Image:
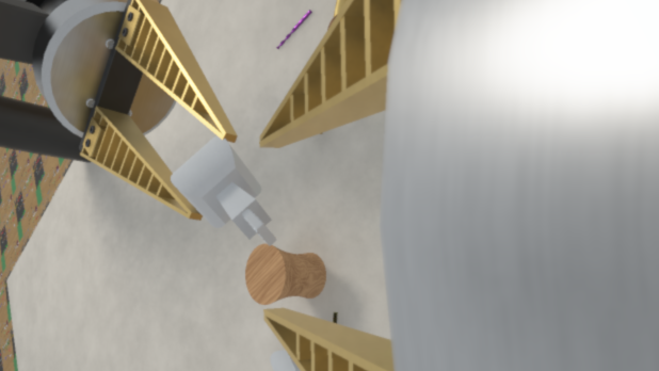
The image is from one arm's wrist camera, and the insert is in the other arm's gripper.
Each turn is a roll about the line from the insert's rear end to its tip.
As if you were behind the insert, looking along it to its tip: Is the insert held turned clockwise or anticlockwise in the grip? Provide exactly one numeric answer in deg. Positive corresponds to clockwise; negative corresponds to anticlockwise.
-31
